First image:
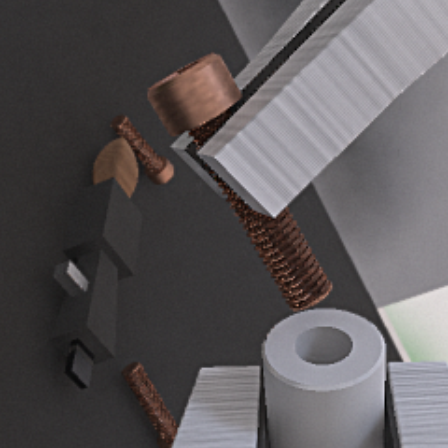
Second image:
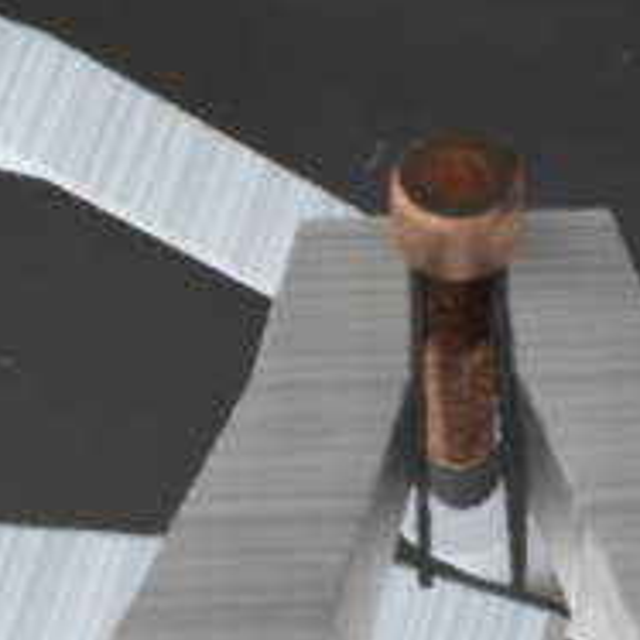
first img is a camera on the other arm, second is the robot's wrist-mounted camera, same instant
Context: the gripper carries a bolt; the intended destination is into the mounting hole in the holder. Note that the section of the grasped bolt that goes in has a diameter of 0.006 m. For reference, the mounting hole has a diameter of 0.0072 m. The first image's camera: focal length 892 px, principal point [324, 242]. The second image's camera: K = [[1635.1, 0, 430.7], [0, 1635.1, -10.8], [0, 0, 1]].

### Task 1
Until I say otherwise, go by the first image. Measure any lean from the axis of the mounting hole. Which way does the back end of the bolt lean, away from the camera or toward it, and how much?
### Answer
Away from the camera, 15 degrees.

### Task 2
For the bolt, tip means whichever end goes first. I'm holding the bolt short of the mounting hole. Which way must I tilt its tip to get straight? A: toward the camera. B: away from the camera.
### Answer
B

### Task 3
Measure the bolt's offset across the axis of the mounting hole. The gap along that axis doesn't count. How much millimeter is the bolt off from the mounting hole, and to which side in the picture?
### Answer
1.3 mm to the left

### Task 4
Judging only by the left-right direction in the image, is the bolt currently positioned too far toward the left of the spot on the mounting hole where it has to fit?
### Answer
Yes

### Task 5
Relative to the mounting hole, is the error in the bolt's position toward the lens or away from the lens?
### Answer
Away from the lens

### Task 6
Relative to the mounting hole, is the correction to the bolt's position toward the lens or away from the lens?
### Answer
Toward the lens

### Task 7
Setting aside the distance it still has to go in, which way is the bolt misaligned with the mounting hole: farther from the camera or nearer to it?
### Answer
Farther

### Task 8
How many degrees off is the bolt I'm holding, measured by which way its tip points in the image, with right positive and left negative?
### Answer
26°

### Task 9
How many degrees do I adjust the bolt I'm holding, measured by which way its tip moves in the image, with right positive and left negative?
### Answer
-26°
